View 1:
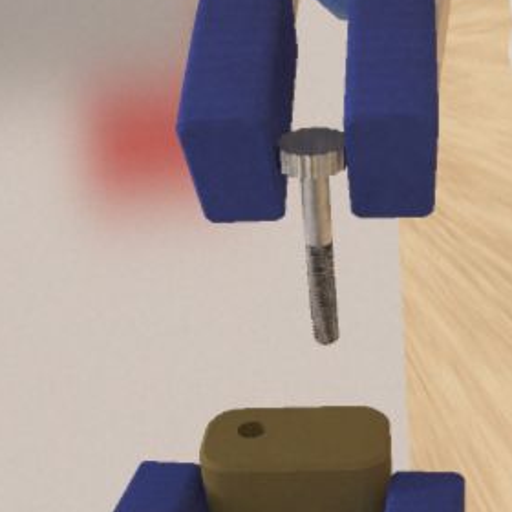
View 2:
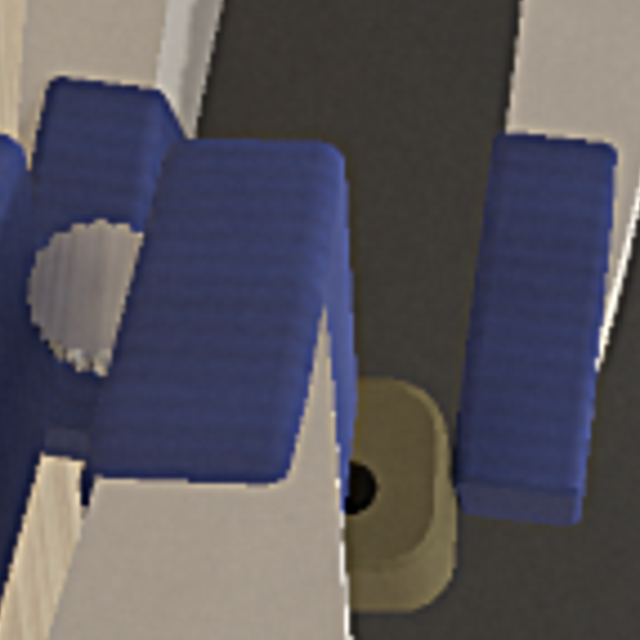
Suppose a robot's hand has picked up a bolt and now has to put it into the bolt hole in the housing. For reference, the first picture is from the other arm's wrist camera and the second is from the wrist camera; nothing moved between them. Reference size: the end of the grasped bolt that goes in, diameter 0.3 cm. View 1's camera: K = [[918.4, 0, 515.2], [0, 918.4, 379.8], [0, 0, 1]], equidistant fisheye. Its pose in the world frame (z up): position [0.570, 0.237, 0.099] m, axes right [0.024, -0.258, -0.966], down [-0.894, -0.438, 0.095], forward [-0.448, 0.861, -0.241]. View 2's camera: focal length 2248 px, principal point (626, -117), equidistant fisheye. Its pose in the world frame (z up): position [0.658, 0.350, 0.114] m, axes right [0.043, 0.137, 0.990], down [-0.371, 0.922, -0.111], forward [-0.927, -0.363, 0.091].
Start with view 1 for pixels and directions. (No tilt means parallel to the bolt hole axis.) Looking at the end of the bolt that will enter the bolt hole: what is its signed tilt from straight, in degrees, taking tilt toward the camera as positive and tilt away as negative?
-7°
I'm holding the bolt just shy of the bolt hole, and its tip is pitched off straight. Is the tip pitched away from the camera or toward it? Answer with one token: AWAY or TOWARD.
AWAY
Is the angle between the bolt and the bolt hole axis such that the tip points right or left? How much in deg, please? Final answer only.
Right, 1 deg
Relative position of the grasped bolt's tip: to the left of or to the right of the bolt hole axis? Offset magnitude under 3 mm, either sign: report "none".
Right
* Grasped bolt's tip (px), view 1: (326, 338)
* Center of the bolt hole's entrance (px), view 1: (251, 429)
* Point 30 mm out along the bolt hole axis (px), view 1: (224, 188)
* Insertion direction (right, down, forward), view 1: [-0.04, 0.85, 0.53]
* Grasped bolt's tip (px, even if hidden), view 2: (167, 452)
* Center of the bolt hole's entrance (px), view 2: (350, 488)
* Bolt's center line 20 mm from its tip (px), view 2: (109, 317)
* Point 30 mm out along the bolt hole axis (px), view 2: (300, 364)
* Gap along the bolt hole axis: 12 mm
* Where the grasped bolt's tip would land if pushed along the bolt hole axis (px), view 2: (197, 493)
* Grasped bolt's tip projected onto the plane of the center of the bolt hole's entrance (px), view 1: (332, 424)
